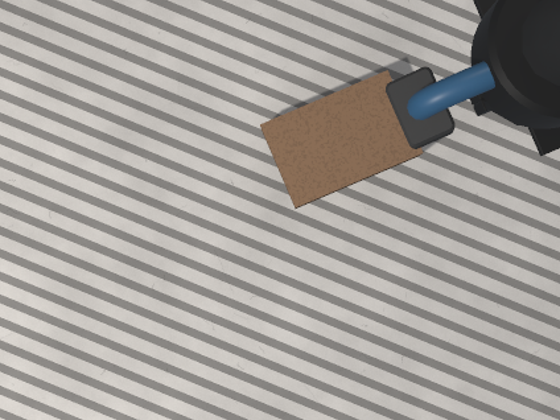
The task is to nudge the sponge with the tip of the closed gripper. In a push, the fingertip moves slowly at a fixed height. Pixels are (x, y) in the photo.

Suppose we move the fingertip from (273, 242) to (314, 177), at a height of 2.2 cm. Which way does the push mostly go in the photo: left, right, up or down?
up

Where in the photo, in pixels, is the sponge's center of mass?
(340, 140)

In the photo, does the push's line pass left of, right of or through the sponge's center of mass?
Through it

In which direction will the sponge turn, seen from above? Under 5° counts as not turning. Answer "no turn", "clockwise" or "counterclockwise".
no turn
